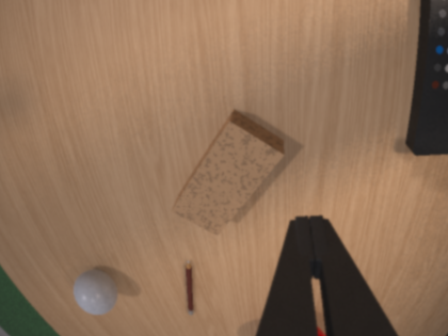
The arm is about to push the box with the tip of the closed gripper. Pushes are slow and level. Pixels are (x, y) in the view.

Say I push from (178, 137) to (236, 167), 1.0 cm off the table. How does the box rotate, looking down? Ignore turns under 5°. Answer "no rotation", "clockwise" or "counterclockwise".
clockwise
